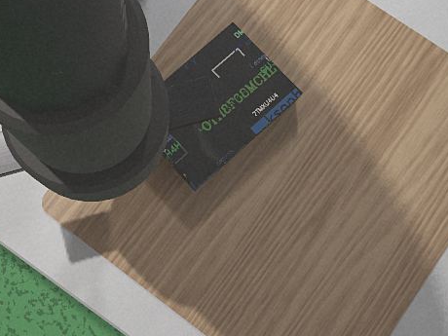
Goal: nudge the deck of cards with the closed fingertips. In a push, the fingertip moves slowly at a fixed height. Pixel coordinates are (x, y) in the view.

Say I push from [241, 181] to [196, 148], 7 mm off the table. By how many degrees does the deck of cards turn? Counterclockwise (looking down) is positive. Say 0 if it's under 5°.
-27
